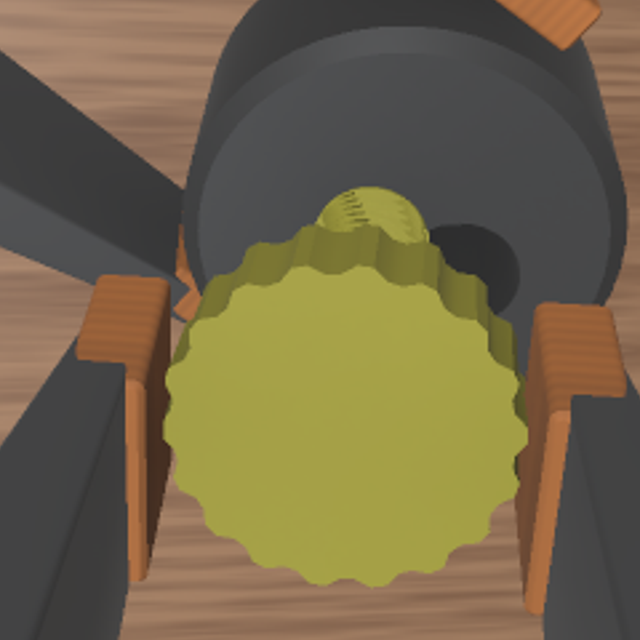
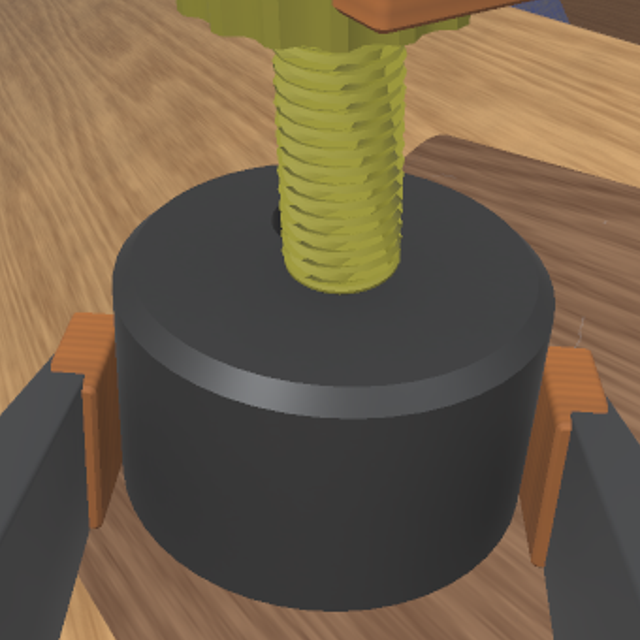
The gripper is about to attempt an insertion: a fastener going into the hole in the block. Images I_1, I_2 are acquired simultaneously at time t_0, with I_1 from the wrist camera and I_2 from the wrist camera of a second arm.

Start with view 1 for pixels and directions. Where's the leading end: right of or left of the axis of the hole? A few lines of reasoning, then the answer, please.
Leading end at [371, 238], hole at [459, 275]
Gap along the axis ≈ 1.9 mm
Pushed straight in, it lands at [371, 229]
Its miss has a component of 87.0 px left
Scale that way ≈ 9.81 px/mm
Offset = 87.0 / 9.81 = 8.9 mm
So: left
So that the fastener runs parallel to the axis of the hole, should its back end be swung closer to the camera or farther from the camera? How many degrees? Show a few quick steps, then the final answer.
If it were straight, the fastener would be seen about 30° from end-on
It's seen about 23° from end-on
Its back end leans 30 - 23 = 7° closer to the camera, so its leading end points farther from the camera
So: farther, 7 deg
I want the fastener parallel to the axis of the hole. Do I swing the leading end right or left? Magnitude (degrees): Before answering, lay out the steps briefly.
Leading end at [371, 238]
30 mm back along its center line: [349, 376]
If it were straight, that would be at [364, 414]
The difference has a component of 13.8 px left
At about 11.92 px/mm, that's 13.8 / 11.92 = 1.2 mm
Its back end leans asin(1.2 / 30) = 2° that way, so its leading end points right
So: left, 2 deg
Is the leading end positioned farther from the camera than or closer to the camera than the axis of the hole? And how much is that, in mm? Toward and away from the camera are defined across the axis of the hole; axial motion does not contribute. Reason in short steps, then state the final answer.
View 1: leading end at [371, 238], hole at [459, 275]
View 2: leading end at [341, 258], hole at [328, 221]
Let g be the gap along the axis, d the offset away from view 1's camera, and s the offset to the right in view 1
s ≈ -8.9 mm
In view 1 it looks -4.2 mm out along the axis: 0.52 g + 0.85 d + 0.04 s = -4.2
In view 2 it looks -3.7 mm out along the axis: 0.86 g + 0.34 d + 0.39 s = -3.7
Solving: g = 2.0 mm, d = -5.8 mm
So: closer, 5.8 mm
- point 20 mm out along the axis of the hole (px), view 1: [465, 388]
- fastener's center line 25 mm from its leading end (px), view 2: [338, 34]
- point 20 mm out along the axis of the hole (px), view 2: [338, 49]
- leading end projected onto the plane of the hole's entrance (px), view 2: [340, 274]
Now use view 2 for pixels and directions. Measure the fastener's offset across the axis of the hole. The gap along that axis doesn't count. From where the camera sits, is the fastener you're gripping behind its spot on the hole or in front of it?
In front
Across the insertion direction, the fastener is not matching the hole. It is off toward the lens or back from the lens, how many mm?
Toward the lens, 10.4 mm.
